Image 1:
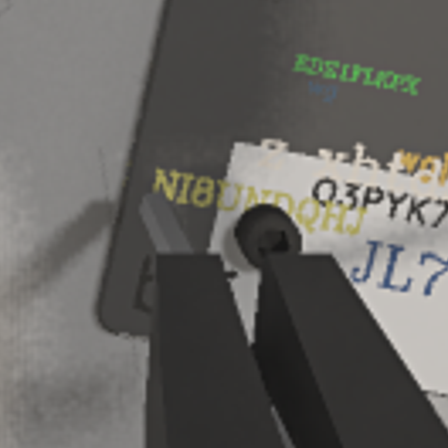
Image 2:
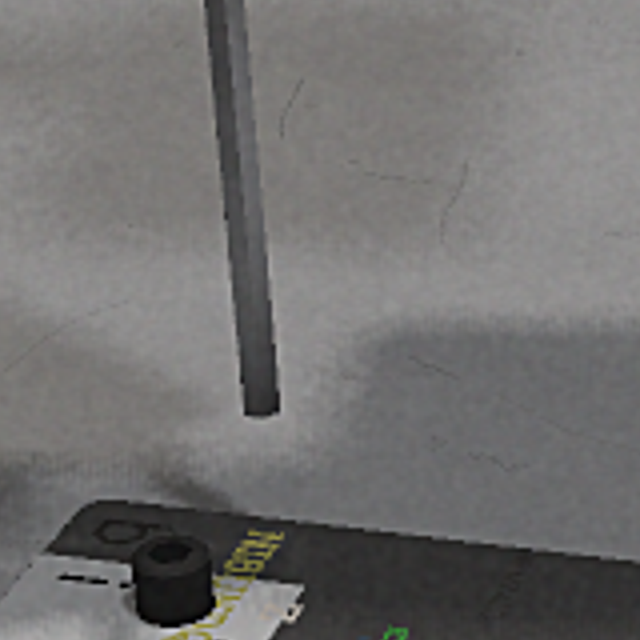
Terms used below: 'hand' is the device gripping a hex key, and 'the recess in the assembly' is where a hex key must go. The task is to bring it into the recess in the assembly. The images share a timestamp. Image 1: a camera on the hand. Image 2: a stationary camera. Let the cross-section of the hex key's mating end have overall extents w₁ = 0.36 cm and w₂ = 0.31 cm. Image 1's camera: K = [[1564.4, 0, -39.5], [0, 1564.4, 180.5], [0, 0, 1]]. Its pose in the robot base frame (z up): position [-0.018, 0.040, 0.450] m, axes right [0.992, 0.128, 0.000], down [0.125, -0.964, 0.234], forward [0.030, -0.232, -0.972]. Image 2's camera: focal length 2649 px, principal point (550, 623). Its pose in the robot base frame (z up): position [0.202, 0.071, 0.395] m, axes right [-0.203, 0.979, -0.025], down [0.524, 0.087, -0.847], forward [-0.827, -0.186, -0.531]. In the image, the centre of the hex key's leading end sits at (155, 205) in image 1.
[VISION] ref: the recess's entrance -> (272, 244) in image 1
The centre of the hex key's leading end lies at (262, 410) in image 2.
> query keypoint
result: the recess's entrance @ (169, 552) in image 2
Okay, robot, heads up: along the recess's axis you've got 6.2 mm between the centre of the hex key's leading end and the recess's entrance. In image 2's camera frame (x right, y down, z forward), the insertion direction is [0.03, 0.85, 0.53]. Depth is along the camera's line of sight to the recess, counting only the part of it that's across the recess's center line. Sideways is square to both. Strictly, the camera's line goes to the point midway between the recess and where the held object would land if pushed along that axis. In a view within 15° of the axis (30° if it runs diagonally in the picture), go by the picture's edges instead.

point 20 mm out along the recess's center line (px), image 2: (144, 336)
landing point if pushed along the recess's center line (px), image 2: (268, 473)
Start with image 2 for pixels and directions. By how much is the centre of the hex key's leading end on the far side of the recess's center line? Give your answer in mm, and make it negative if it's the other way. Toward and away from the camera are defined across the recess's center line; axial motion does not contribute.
12.1
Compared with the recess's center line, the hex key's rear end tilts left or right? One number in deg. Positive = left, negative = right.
0
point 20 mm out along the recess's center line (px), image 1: (312, 300)
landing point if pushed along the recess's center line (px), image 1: (148, 191)
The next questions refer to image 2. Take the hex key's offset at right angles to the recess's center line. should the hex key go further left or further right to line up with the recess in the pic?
further left
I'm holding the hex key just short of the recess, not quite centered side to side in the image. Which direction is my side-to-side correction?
Leftward.
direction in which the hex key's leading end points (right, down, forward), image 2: [0.03, 0.85, 0.53]
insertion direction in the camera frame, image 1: [0.00, -0.23, 0.97]
